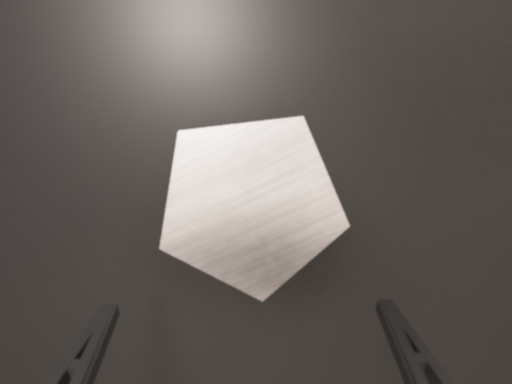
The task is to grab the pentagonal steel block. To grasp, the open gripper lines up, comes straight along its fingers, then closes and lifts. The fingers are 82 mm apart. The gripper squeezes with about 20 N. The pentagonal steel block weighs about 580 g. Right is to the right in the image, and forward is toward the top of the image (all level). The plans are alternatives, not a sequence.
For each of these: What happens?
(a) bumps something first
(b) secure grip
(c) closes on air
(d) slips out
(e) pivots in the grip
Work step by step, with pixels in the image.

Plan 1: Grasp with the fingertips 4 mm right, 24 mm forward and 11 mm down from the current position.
Open fingertips: (135, 224) and (380, 221)
Their height above the table: 24 mm
Way in: clear.
The fingers overlap it by 6 mm from their tips.
Width at the pads: 60 mm
Once gripped, the pads press on it about 5° from head-on.
Weight: about 580 g
Center of mass: (250, 198)
The pads can hold that.
Answer: b

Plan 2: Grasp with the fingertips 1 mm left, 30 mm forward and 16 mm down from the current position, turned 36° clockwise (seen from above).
Open fingertips: (145, 133) and (337, 268)
Their height above the table: 19 mm
Way in: clear.
The fingers overlap it by 11 mm from their tips.
Width at the pads: 55 mm
Once gripped, the pads press on it about 20° from head-on.
Weight: about 580 g
Center of mass: (250, 198)
The pads can hold that.
Answer: b

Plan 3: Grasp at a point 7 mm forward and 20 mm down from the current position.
Open fingertips: (136, 263) and (358, 260)
Their height above the table: 15 mm
Way in: clear.
The fingers overlap it by 15 mm from their tips.
They meet a corner or a slope.
That's too steep for friction to hold.
Answer: d

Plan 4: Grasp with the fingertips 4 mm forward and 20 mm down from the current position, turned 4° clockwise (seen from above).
Open fingertips: (137, 264) and (357, 274)
Their height above the table: 15 mm
Way in: clear.
The fingers overlap it by 15 mm from their tips.
They meet a corner or a slope.
That's too steep for friction to hold.
Answer: d

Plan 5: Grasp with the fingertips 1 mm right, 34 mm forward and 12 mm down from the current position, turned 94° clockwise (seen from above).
Open fingertips: (244, 307) and (258, 64)
Their height above the table: 23 mm
Way in: clear.
The fingers overlap it by 7 mm from their tips.
Width at the pads: 56 mm
Once gripped, the pads press on it about 20° from head-on.
Weight: about 580 g
Center of mass: (250, 198)
The pads can hold that.
Answer: b

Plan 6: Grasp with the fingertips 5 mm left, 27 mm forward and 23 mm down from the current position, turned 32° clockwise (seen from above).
Open fingertips: (135, 149) and (328, 262)
Their height above the table: 13 mm
Way in: clear.
The fingers overlap it by 19 mm from their tips.
Width at the pads: 52 mm
Once gripped, the pads press on it about 20° from head-on.
Weight: about 580 g
Center of mass: (250, 198)
The pads can hold that.
Answer: b

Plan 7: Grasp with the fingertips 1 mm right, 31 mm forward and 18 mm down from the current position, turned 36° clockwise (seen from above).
Open fingertips: (151, 130) and (340, 264)
Their height above the table: 17 mm
Way in: clear.
The fingers overlap it by 13 mm from their tips.
Width at the pads: 56 mm
Once gripped, the pads press on it about 20° from head-on.
Weight: about 580 g
Center of mass: (250, 198)
The pads can hold that.
Answer: b

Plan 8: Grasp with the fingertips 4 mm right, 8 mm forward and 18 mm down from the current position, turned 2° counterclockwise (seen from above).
Open fingertips: (145, 266) and (370, 256)
Their height above the table: 17 mm
Way in: clear.
The fingers overlap it by 13 mm from their tips.
They meet a corner or a slope.
That's too steep for friction to hold.
Answer: d
